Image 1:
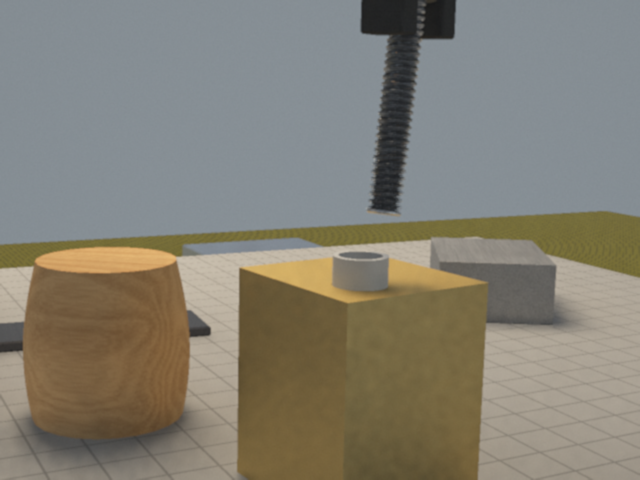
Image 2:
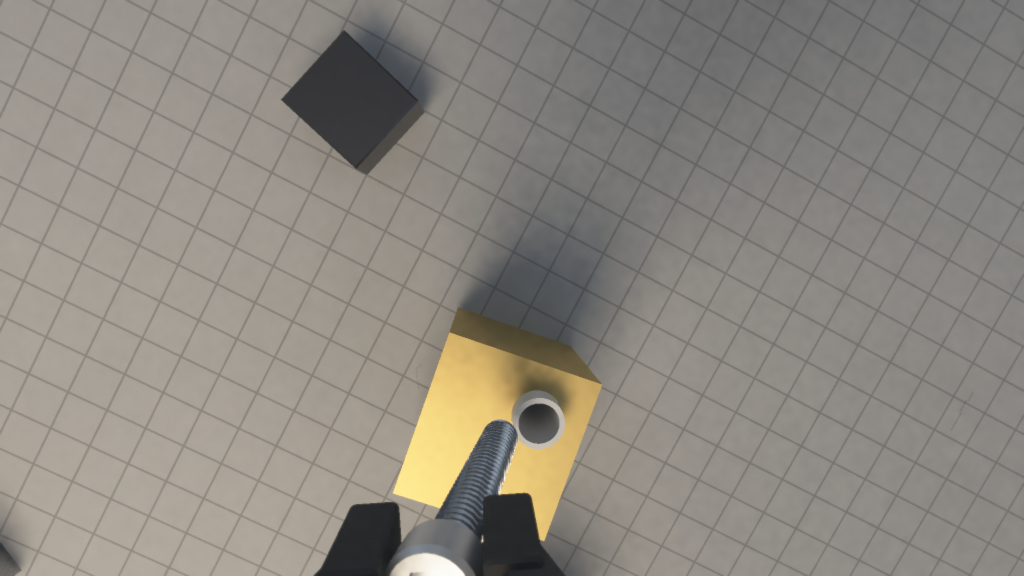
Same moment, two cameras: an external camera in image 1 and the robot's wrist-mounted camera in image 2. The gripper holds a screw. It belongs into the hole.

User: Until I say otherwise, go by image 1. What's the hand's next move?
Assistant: Swing the screw's tail end 5 degrees to the left and 10 degrees toward the viewer, pivoting on its leading end. Shift the screw 4.7 mm to the left and 7.8 mm toward the viewer. Then slide it straight in.

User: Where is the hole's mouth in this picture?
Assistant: [360, 255]

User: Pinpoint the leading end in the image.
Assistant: [383, 214]

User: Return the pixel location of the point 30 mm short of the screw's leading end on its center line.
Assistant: [399, 78]

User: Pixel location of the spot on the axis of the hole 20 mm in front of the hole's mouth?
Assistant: [363, 161]

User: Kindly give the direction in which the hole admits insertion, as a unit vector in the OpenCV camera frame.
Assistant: [-0.02, 0.99, 0.16]

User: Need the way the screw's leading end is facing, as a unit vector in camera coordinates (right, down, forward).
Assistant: [-0.12, 0.99, 0.00]

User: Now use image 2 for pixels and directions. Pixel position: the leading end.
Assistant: [500, 436]

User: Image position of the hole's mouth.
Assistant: [539, 423]

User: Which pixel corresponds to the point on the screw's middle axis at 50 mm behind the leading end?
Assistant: [440, 570]

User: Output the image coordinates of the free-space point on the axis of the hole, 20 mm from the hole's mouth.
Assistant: [548, 456]

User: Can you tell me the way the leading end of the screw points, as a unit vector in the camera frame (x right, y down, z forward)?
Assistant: [0.14, -0.10, 0.99]

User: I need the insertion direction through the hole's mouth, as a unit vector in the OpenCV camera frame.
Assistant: [-0.05, -0.09, 0.99]

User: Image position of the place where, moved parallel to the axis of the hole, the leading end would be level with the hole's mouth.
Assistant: [499, 424]

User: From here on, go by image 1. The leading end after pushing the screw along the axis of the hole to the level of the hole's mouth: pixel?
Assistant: [382, 249]

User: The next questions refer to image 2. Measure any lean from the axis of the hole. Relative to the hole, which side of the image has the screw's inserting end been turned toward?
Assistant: Right

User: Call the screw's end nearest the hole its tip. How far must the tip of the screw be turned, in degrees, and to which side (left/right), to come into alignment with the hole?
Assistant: 11 degrees, left
